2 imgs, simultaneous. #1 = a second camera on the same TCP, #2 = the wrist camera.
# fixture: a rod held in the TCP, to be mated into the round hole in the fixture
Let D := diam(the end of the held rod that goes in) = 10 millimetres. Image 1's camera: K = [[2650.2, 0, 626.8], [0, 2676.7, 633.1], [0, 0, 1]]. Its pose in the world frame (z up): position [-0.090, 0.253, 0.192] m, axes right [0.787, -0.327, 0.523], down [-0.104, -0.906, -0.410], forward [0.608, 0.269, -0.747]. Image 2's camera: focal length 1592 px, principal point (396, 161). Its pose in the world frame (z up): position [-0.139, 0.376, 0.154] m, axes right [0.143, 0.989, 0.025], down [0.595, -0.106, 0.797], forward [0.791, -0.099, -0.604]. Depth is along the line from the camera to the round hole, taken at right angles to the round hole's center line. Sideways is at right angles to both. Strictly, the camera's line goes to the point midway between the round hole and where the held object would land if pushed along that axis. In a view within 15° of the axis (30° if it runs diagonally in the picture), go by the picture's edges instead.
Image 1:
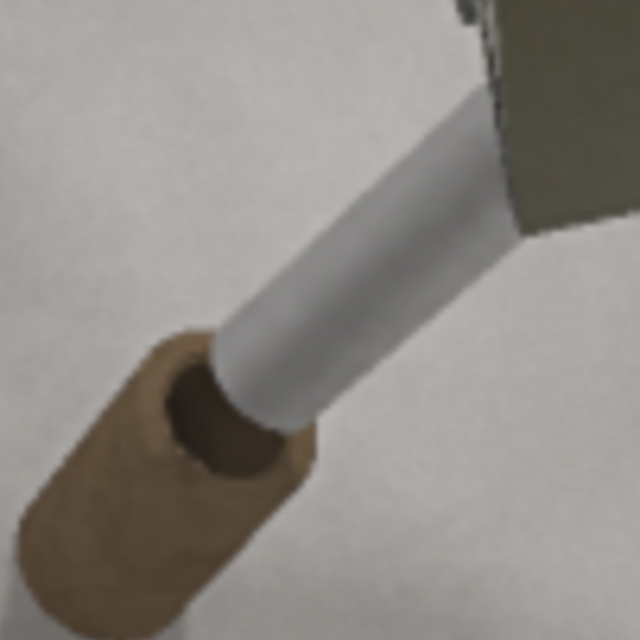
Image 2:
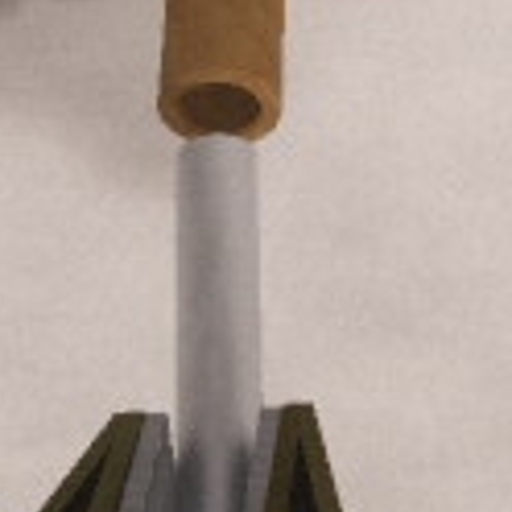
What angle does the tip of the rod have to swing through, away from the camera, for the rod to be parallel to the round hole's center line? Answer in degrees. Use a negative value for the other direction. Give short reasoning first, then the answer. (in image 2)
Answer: If it were straight, the rod would be seen about 53° from end-on
It's seen about 62° from end-on
Its rear end leans 62 - 53 = 9° further from the camera, so its tip points nearer to the camera
Answer: 9
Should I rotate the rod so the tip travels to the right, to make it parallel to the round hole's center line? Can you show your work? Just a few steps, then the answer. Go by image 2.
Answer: Tip at (216, 154)
30 mm back along its center line: (219, 383)
If it were straight, that would be at (205, 365)
The difference has a component of 15.1 px to the right
At about 8.81 px/mm, that's 15.1 / 8.81 = 1.7 mm
Its rear end leans asin(1.7 / 30) = 3° that way, so its tip points to the left
Answer: Yes
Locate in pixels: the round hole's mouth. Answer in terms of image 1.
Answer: (229, 414)
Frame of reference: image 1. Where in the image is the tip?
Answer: (266, 373)
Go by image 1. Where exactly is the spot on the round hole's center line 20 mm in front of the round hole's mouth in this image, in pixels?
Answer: (341, 284)
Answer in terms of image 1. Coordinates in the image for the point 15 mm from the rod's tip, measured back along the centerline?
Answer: (381, 271)
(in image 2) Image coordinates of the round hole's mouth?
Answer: (219, 111)
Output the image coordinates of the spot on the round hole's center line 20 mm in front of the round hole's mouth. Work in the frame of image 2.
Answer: (212, 242)
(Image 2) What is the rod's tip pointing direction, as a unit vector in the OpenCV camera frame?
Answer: [-0.06, -0.89, 0.46]
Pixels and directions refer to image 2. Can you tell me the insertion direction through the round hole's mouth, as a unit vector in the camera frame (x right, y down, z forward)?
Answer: [-0.03, -0.80, 0.60]
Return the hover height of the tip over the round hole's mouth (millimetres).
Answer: 6.8 mm
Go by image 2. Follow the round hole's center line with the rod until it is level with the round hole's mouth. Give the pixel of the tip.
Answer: (219, 111)
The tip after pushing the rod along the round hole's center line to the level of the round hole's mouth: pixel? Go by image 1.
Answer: (230, 415)
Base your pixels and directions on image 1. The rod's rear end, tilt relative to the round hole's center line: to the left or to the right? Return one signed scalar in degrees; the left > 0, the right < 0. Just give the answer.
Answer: -6
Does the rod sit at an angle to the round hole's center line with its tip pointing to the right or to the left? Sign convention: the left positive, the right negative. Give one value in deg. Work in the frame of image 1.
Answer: 6
